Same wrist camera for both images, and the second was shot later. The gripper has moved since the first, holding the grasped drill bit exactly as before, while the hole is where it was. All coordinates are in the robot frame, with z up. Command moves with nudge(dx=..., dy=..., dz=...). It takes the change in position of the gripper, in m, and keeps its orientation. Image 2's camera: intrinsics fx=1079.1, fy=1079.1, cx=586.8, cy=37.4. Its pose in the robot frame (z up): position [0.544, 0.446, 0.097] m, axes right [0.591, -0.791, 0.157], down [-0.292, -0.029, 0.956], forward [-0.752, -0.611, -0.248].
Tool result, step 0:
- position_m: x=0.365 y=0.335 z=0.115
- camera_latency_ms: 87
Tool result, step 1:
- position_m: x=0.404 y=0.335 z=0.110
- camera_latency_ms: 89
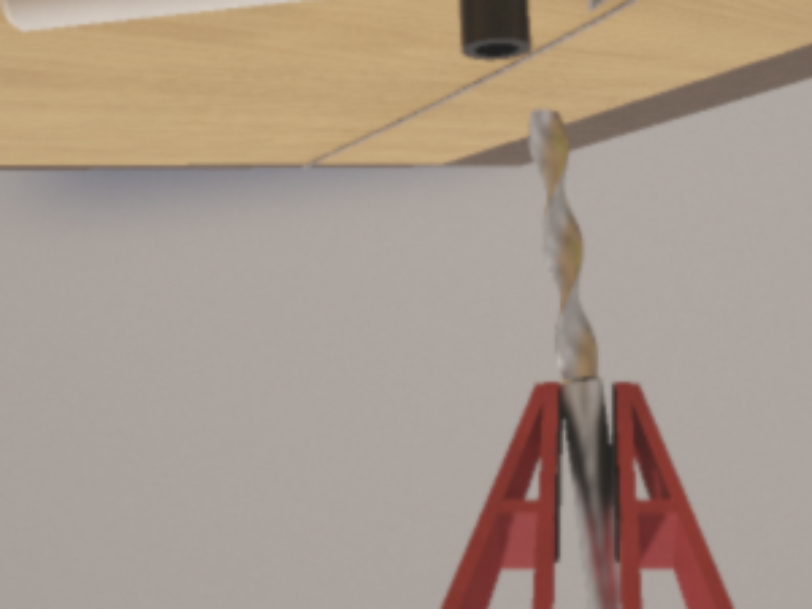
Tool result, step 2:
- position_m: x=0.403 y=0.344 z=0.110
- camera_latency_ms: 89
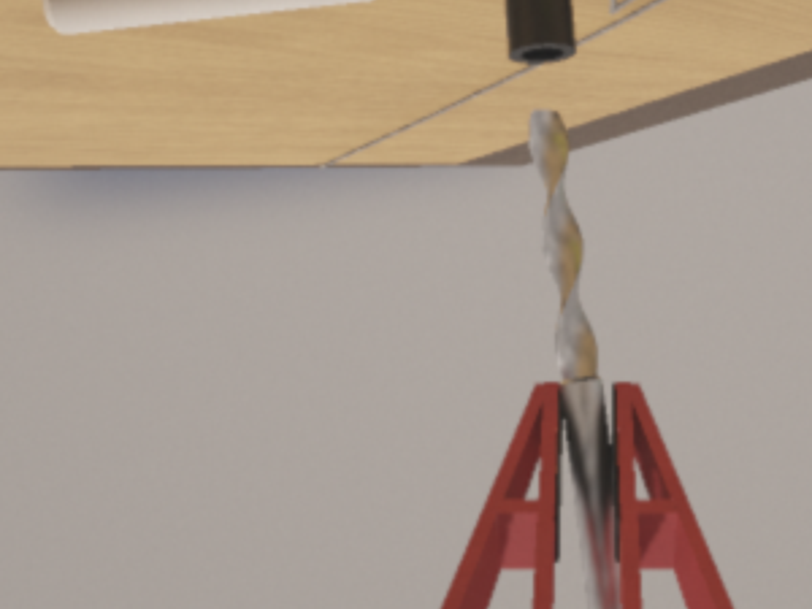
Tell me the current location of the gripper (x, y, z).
x=0.403 y=0.344 z=0.110
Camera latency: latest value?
89 ms
